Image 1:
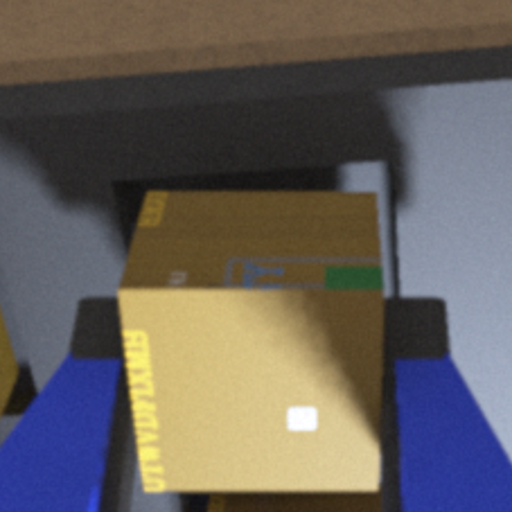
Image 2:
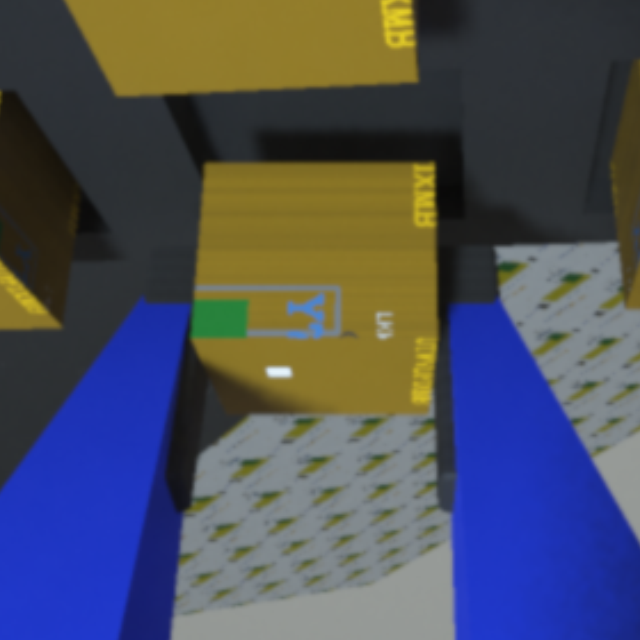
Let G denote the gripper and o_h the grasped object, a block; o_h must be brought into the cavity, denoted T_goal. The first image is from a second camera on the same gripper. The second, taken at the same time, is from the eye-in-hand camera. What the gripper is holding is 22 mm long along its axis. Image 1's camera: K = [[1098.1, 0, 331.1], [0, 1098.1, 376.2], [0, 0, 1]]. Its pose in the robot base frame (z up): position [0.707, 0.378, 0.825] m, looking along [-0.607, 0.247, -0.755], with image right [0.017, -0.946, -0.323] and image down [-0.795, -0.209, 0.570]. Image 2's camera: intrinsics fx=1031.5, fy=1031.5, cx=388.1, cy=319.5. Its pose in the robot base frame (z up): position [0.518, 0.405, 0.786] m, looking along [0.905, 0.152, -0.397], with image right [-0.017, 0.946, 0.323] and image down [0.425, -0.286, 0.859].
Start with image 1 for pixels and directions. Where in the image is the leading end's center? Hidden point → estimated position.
[266, 290]
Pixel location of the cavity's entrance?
[267, 292]
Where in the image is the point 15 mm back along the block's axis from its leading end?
[259, 359]
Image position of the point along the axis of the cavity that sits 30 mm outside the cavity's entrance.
[254, 437]
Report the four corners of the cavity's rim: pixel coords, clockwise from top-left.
[111, 181], [393, 160], [405, 390], [159, 406]
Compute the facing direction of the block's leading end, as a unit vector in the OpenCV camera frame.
[0.00, -0.58, 0.81]
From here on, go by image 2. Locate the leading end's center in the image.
[326, 218]
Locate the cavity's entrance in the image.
[327, 158]
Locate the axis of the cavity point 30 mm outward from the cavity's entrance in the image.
[321, 381]
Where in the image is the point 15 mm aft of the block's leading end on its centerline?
[323, 326]
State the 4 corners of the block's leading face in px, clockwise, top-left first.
[205, 163], [433, 163], [426, 264], [236, 264]
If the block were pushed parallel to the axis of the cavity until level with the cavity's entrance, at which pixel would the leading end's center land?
[327, 176]
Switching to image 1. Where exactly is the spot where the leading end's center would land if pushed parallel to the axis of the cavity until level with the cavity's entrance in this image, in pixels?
[268, 264]
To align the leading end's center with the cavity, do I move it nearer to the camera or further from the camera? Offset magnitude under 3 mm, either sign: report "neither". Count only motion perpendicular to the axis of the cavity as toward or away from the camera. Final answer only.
further
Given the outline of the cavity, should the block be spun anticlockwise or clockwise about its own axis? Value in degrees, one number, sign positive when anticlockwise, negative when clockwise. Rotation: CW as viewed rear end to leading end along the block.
5
